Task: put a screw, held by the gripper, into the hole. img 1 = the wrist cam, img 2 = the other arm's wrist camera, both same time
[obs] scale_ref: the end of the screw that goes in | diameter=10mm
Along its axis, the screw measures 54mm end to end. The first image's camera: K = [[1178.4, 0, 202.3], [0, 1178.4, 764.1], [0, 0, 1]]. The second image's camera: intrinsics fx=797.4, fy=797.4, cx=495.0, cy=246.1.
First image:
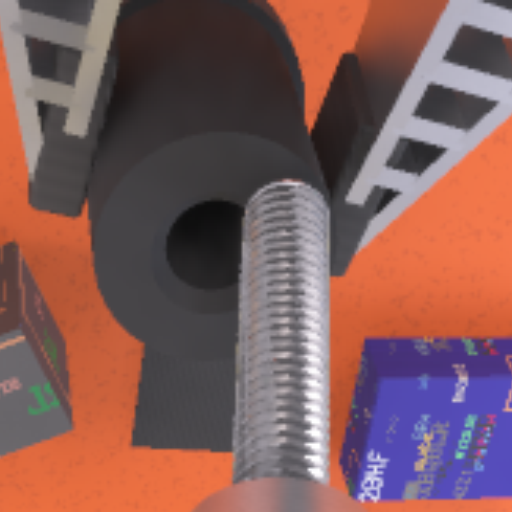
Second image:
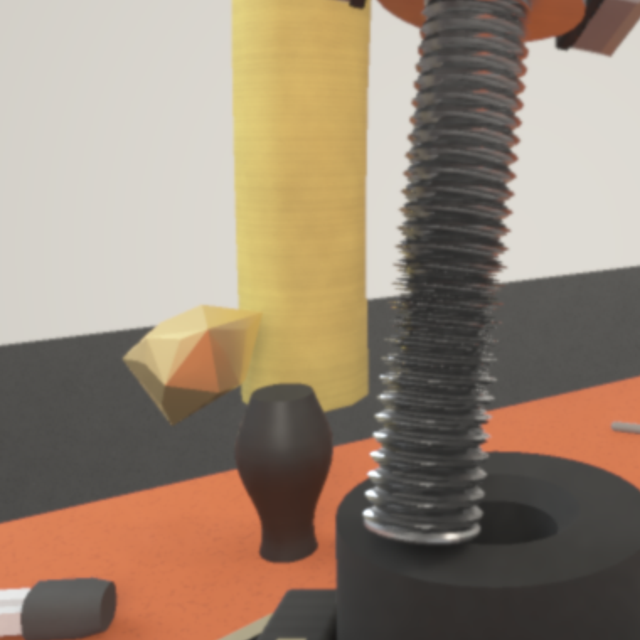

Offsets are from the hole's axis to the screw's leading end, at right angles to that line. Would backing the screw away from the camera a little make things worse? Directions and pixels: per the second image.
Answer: No
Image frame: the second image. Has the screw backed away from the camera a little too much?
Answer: No
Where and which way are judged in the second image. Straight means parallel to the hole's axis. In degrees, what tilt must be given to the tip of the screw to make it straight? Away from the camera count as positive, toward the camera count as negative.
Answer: +11°
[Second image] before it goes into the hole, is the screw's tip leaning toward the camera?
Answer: yes
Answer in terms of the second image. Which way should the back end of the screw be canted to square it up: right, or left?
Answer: It should be canted left.
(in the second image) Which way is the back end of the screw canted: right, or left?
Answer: It's canted right.
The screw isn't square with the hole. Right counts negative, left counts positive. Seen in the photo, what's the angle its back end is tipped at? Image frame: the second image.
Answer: -6°
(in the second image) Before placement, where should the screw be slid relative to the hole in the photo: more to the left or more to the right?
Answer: It should be slid more to the right.
